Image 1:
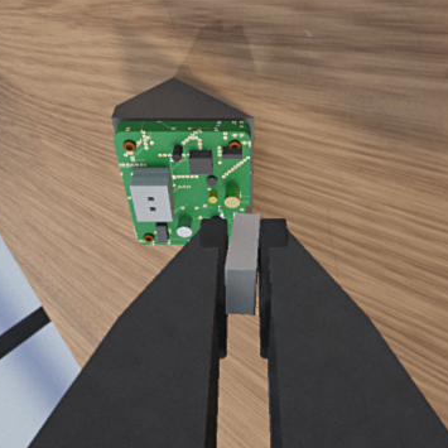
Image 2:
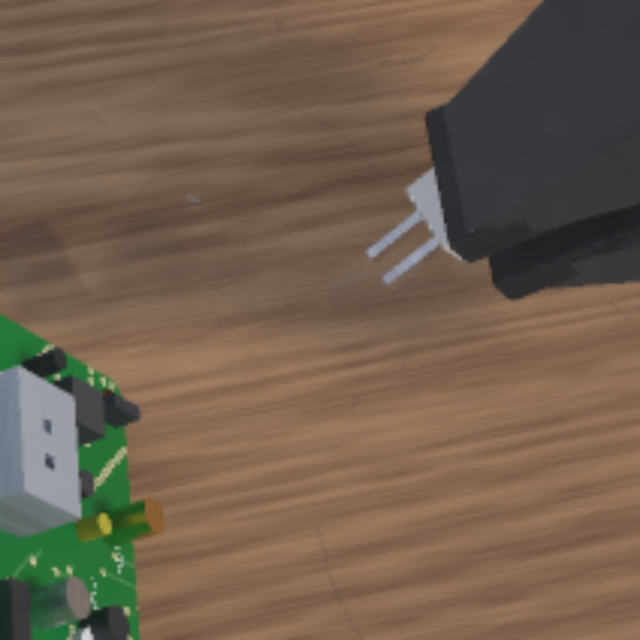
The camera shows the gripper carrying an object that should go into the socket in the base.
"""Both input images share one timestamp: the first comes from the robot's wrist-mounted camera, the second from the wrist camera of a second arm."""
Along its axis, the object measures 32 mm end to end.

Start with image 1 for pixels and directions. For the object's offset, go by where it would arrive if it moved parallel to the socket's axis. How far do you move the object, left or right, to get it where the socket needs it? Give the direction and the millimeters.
29.4 mm left
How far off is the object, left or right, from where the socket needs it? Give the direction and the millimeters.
29.4 mm right
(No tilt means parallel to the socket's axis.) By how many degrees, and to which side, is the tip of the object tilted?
6° to the right
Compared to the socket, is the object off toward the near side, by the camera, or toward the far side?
Toward the near side, 31.6 mm.
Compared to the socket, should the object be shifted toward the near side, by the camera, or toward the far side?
Toward the far side, 31.6 mm.
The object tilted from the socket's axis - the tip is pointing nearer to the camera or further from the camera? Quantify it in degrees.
further, 19 degrees
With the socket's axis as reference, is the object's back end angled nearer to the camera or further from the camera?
nearer
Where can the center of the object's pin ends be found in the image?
(248, 217)
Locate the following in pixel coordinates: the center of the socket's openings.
(151, 204)
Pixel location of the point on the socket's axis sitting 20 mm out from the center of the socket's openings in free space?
(142, 249)
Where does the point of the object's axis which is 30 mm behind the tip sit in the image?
(241, 285)
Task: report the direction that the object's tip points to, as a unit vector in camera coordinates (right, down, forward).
[0.06, -0.37, 0.92]
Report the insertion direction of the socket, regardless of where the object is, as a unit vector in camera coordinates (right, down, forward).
[0.00, -0.66, 0.75]
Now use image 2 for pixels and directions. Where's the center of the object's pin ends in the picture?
(379, 270)
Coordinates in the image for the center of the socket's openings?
(50, 442)
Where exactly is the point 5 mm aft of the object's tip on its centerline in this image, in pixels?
(410, 245)
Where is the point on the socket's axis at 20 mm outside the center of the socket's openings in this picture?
(186, 393)
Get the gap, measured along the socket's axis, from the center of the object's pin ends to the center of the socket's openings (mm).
31.2 mm
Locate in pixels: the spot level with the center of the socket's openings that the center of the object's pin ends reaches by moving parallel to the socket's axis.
(174, 348)
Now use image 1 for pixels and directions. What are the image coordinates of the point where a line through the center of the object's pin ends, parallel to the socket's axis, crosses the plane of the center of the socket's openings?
(247, 144)
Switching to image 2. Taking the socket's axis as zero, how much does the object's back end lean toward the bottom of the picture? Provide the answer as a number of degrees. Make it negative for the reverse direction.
-19
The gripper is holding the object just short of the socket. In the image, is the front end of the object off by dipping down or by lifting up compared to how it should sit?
down
